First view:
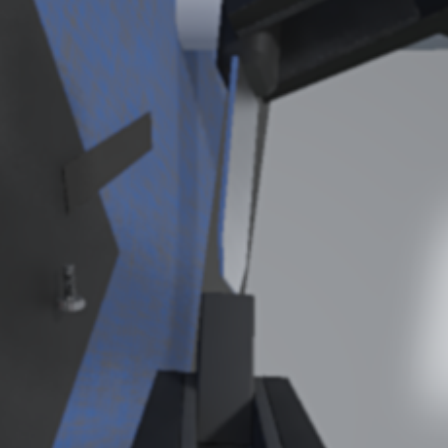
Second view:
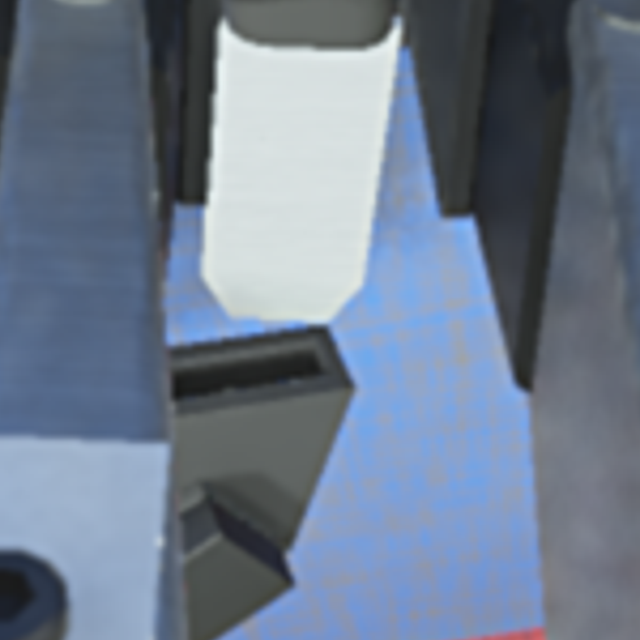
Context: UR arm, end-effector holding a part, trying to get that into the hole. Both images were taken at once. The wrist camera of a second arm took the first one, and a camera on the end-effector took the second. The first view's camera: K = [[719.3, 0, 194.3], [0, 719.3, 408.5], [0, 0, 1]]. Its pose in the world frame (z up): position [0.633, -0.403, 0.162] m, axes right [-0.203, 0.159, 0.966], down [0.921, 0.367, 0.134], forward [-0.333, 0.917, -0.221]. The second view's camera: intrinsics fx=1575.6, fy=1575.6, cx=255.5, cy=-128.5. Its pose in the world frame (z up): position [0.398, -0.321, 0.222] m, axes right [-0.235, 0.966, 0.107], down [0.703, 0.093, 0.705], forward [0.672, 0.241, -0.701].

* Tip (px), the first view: (229, 285)
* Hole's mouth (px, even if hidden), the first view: (223, 325)
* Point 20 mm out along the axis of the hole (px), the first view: (226, 243)
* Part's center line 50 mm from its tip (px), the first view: (246, 77)
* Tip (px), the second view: (278, 317)
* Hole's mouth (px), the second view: (241, 370)
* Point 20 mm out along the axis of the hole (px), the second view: (278, 257)
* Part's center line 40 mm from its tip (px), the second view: (301, 80)
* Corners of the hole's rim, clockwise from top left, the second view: (154, 368), (314, 344), (326, 371), (164, 397)
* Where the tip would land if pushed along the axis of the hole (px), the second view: (258, 375)
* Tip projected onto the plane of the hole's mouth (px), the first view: (228, 329)
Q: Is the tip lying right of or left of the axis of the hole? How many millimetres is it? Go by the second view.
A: Right, 2 mm
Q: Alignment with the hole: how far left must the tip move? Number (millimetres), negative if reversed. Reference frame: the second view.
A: 2
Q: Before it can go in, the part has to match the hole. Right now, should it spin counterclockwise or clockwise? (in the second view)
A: counterclockwise
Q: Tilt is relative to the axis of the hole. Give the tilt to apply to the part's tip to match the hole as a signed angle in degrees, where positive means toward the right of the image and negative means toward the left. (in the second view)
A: -8°
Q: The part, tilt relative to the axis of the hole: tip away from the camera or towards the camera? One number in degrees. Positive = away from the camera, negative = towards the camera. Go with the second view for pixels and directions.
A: 8
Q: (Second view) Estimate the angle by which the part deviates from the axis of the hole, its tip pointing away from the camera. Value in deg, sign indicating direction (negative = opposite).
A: 8
